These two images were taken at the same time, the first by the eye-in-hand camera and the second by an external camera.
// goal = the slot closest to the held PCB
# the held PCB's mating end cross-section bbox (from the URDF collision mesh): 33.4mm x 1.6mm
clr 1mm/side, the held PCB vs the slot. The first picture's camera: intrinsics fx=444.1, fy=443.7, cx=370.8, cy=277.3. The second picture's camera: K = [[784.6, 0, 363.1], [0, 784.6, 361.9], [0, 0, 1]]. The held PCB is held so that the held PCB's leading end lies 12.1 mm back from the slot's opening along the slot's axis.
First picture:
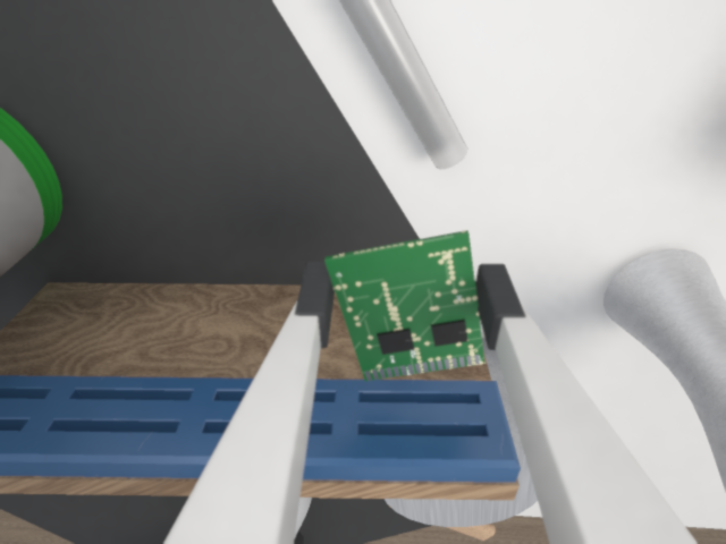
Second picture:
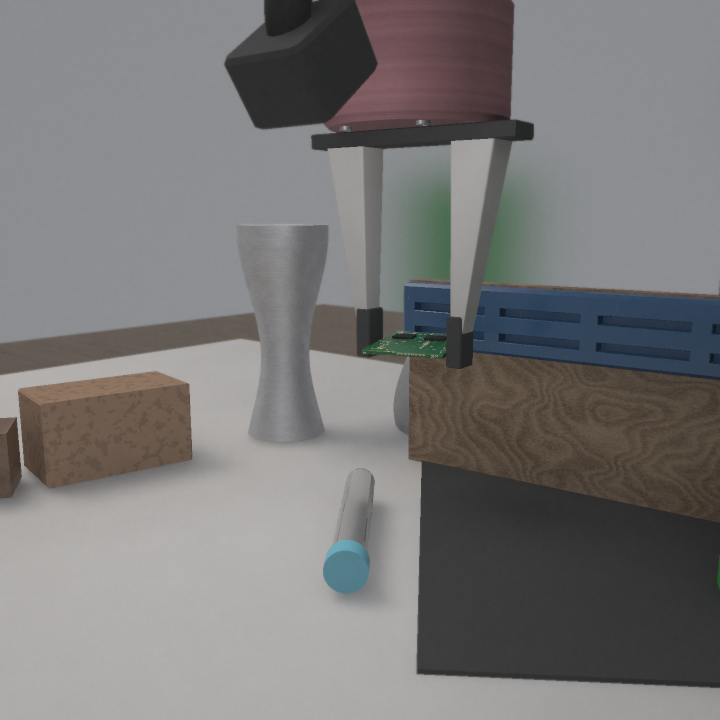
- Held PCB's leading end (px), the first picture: (423, 371)
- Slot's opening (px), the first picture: (419, 397)
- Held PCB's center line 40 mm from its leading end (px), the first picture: (396, 248)
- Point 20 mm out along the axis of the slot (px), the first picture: (424, 349)
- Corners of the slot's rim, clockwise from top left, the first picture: (359, 391), (478, 393), (480, 403), (358, 401)
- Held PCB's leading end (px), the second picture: (433, 334)
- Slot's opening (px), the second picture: (448, 332)
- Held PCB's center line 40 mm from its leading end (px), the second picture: (402, 353)
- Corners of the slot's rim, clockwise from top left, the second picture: (414, 325), (483, 332), (483, 340), (414, 333)
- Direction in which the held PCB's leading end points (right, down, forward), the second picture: [0.38, -0.22, 0.90]
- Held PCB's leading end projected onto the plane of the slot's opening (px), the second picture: (447, 331)
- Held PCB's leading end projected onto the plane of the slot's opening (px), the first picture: (420, 399)

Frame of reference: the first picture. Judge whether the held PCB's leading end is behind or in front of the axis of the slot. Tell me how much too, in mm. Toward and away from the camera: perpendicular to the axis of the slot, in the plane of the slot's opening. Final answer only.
In front, 0.6 mm

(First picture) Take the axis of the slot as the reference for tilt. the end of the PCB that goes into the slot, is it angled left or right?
right

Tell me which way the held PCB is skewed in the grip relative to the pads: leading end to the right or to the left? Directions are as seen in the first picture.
Right
